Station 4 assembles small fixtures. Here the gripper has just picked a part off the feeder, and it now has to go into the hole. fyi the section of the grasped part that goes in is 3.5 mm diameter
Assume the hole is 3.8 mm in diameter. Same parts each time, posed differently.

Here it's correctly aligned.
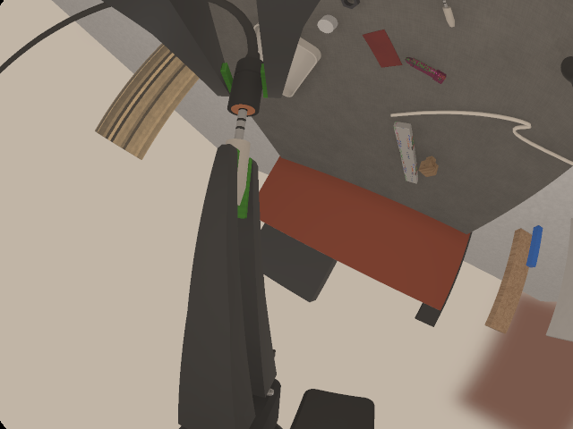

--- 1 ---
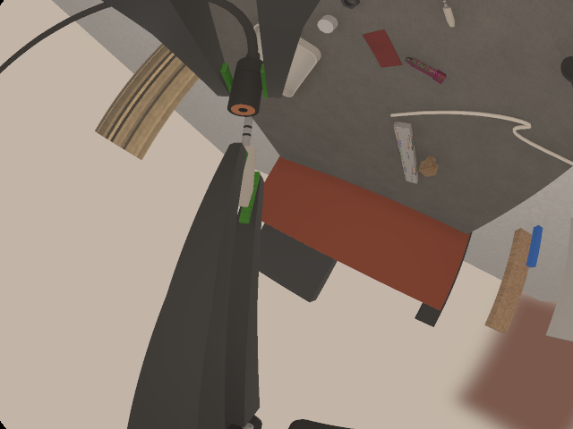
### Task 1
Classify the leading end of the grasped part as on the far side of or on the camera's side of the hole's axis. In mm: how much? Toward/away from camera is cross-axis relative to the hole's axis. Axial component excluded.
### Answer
Far side, 6.3 mm
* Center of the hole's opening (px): (243, 110)
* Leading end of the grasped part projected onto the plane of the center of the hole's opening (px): (249, 117)
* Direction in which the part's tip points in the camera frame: [0.07, -1.00, -0.01]
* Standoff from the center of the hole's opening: 0.2 mm

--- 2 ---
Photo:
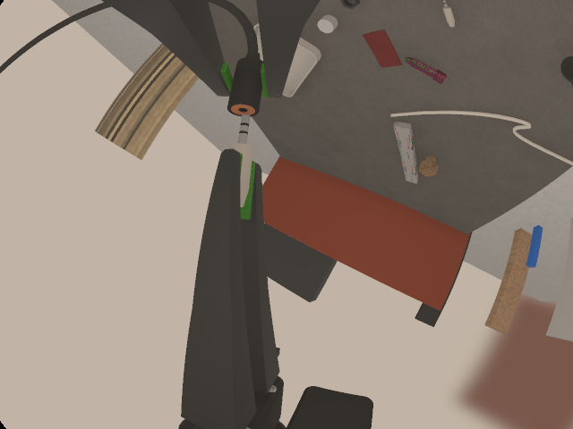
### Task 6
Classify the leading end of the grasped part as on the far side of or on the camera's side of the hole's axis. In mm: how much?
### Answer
Far side, 3.4 mm
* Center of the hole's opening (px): (243, 110)
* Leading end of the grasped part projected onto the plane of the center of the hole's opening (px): (246, 114)
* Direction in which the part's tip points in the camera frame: [0.08, -1.00, 0.01]
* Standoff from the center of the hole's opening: 0.5 mm

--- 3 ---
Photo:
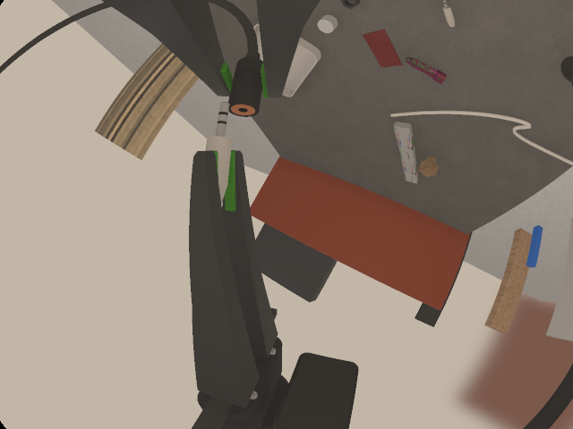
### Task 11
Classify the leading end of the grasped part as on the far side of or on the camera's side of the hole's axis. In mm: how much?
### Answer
Camera's side, 5.1 mm
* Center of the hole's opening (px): (243, 110)
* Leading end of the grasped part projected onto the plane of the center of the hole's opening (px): (225, 101)
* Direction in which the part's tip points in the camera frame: [0.11, -0.98, -0.14]
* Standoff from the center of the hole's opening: 0.4 mm

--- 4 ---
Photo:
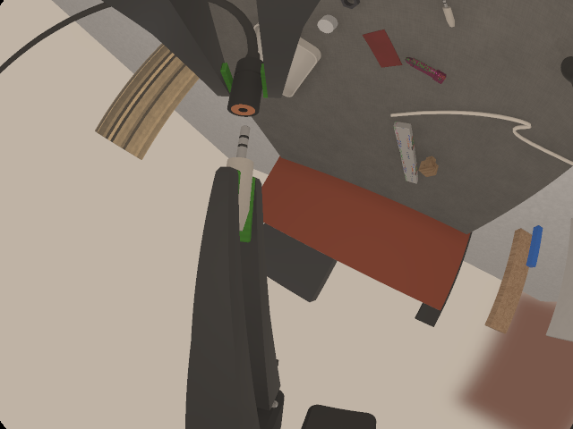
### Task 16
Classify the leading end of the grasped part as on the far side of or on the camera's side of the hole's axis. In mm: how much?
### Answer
Camera's side, 3.8 mm
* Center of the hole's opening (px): (243, 110)
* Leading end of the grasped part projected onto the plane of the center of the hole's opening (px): (248, 106)
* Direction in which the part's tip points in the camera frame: [0.06, -0.99, 0.13]
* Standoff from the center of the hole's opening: 8.9 mm

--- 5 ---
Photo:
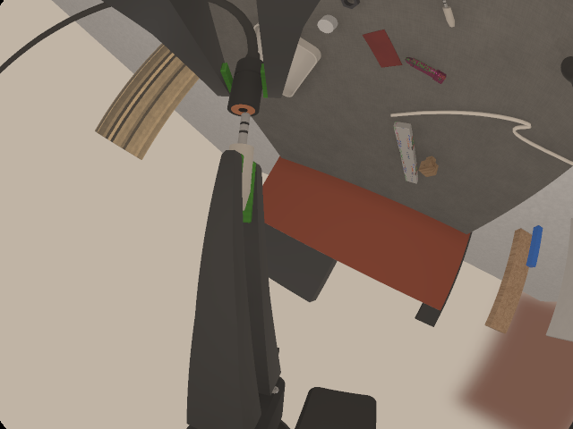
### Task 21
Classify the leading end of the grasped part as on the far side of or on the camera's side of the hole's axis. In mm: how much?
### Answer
Camera's side, 0.8 mm
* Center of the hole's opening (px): (243, 110)
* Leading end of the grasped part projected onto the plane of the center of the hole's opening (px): (246, 109)
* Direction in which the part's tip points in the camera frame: [0.07, -1.00, 0.00]
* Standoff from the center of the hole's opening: 1.8 mm

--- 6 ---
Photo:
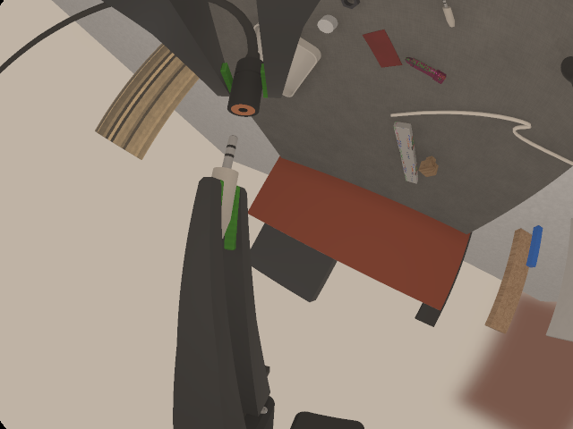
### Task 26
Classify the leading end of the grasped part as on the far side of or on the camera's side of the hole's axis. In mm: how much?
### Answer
Camera's side, 1.0 mm
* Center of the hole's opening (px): (243, 110)
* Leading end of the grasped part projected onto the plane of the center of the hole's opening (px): (238, 108)
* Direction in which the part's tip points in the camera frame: [0.13, -0.98, 0.13]
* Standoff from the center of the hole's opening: 12.2 mm

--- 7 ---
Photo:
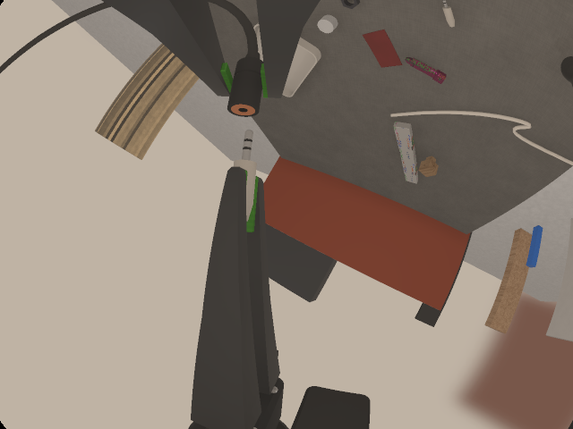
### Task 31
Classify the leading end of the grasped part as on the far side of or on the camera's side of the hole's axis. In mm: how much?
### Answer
Far side, 7.4 mm
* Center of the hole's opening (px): (243, 110)
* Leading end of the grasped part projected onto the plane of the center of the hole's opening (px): (251, 118)
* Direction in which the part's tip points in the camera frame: [0.07, -1.00, 0.02]
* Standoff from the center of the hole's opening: 5.8 mm
